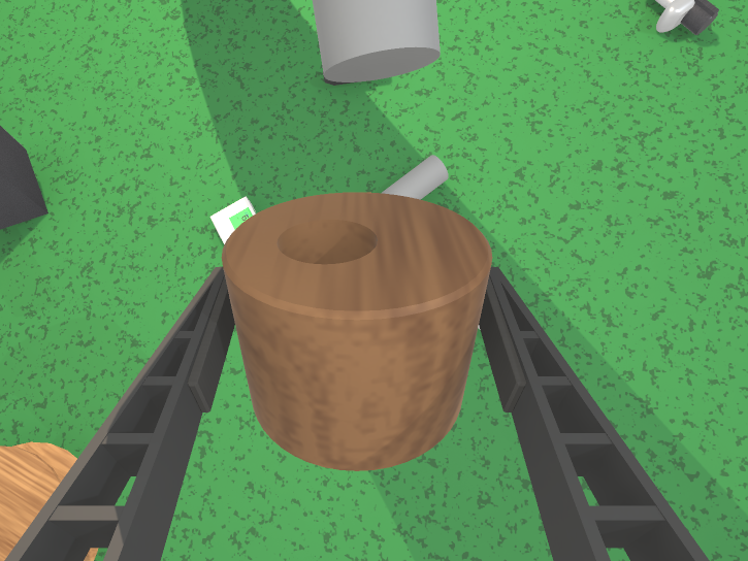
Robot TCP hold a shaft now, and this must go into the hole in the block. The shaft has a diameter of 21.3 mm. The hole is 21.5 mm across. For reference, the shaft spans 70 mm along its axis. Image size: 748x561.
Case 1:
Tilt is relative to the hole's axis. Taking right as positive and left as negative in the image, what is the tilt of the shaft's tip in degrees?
8°
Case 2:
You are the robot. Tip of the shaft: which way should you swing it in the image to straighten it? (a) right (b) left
b
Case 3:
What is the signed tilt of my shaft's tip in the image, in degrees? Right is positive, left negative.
8°
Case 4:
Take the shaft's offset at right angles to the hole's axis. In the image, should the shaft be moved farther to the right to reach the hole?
No
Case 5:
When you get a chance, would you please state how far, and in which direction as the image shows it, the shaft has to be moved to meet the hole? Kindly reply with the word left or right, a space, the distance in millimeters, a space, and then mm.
left 11 mm
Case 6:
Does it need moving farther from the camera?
No.
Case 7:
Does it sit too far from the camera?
Yes.
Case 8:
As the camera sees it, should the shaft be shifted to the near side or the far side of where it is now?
the near side
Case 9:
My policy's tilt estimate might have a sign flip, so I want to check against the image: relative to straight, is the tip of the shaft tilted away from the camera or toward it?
The tip is tilted toward the camera.
